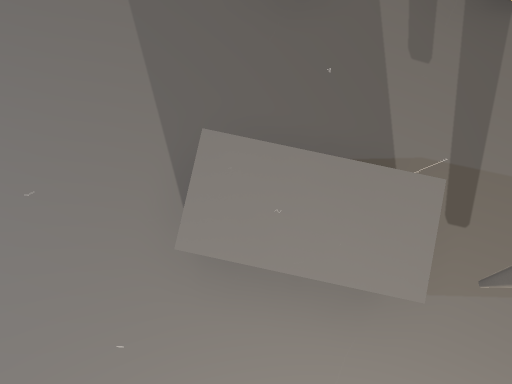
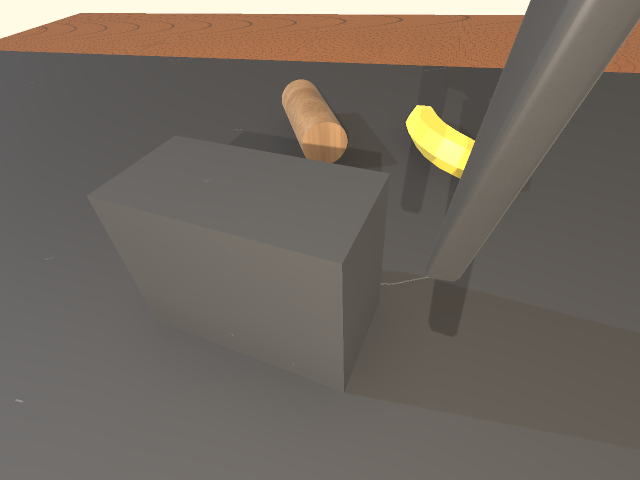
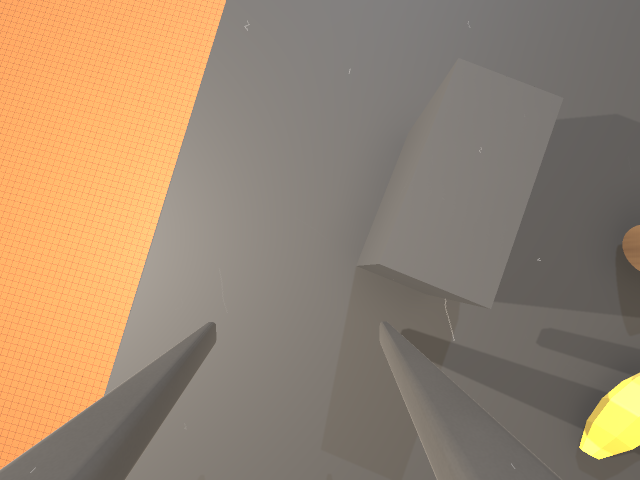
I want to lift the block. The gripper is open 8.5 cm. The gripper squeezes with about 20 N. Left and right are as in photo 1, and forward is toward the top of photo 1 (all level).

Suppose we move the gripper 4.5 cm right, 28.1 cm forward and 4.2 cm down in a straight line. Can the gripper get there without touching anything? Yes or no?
Yes
